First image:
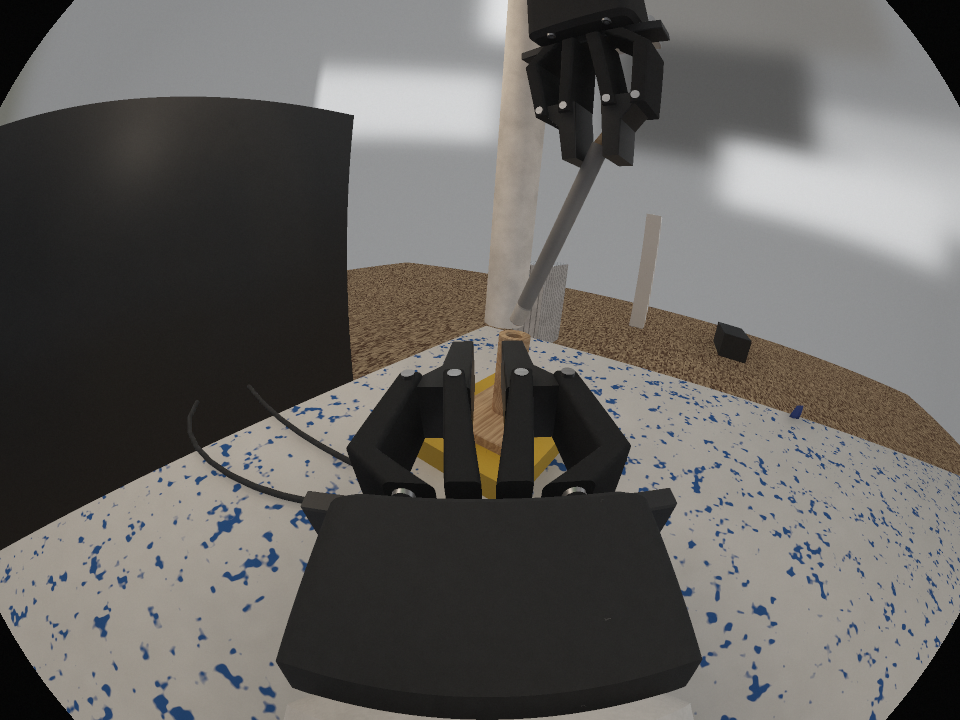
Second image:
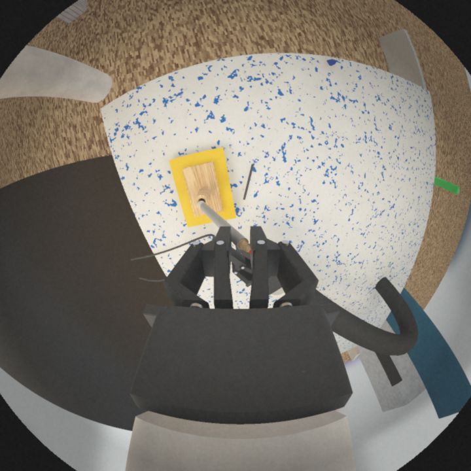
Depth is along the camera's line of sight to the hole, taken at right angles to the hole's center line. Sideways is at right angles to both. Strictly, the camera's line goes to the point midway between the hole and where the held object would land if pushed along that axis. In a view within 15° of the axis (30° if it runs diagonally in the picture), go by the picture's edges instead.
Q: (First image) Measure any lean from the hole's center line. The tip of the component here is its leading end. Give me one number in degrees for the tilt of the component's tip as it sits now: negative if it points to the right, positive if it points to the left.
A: +17.6°

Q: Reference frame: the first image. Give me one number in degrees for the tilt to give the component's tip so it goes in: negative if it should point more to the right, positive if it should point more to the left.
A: -17.6°

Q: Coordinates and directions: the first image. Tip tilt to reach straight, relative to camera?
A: 12.9° toward the camera.
